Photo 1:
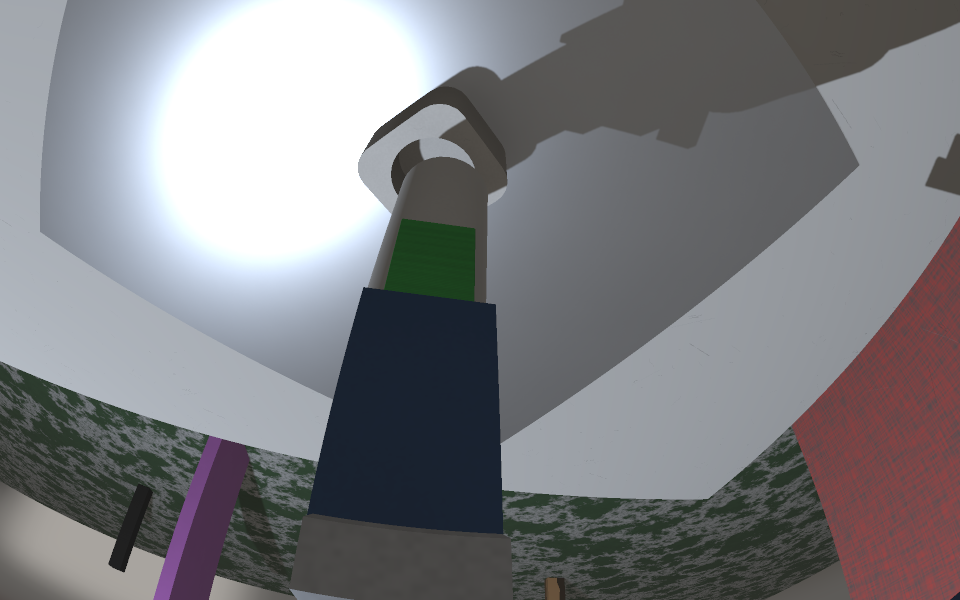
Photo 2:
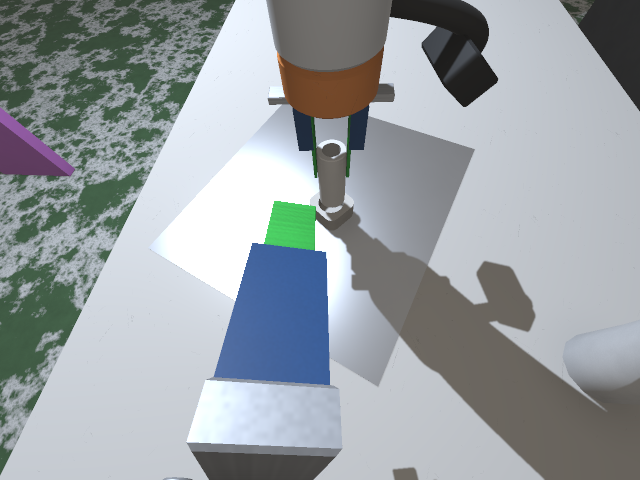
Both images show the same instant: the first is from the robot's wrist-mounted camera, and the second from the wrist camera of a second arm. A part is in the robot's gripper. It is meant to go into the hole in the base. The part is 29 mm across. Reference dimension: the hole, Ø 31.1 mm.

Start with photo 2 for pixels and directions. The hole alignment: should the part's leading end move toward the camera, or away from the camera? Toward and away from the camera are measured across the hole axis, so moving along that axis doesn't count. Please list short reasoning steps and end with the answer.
Photo 2: tip at (332, 197), hole at (331, 202)
Photo 1: tip at (444, 196), hole at (433, 177)
Let g be the gap along the axis, d the offset away from photo 2's camera, and s the offset to the right in photo 2
s ≈ 1.6 mm
In photo 2 it looks 5.5 mm out along the axis: 0.59 g + 0.81 d = 5.5
In photo 1 it looks 5.1 mm across the axis (right is positive): -0.99 d - 0.12 s = 5.1
Solving: g = 16.7 mm, d = -5.3 mm
Answer: away
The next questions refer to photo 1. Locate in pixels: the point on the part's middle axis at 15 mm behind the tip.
(439, 219)
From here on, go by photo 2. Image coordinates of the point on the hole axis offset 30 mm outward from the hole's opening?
(330, 186)
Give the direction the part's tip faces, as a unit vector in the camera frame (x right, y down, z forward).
[0.05, 0.47, 0.88]
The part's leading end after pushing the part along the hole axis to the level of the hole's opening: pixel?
(332, 205)
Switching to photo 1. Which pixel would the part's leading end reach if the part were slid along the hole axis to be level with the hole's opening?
(448, 174)
